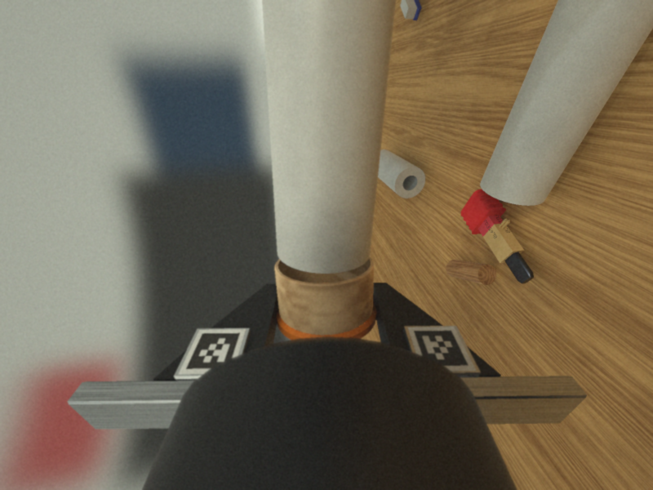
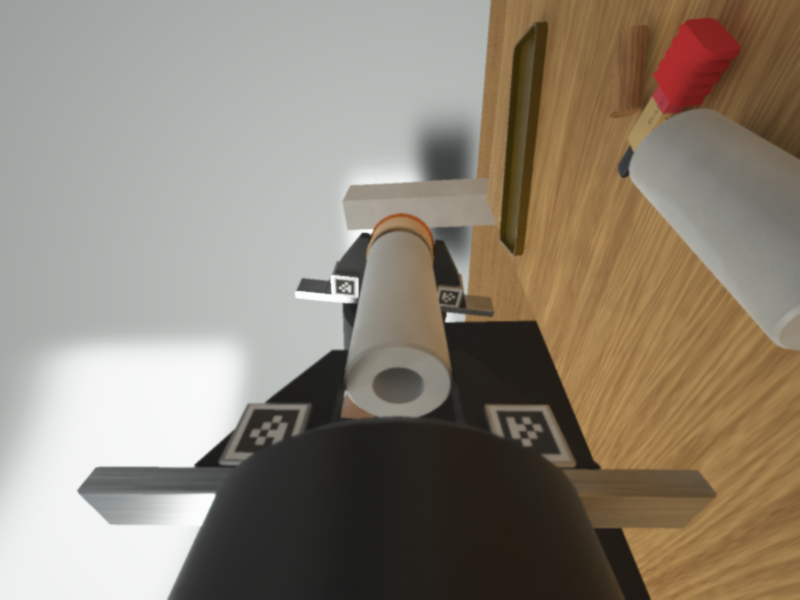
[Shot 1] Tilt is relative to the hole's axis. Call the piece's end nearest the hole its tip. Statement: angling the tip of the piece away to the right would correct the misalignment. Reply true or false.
true
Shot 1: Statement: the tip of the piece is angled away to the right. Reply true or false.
false
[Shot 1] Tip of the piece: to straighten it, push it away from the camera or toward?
Toward
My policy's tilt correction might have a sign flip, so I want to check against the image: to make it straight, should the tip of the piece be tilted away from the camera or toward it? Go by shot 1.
The tip should be tilted toward the camera.
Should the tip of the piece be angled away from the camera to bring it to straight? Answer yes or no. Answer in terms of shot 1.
no
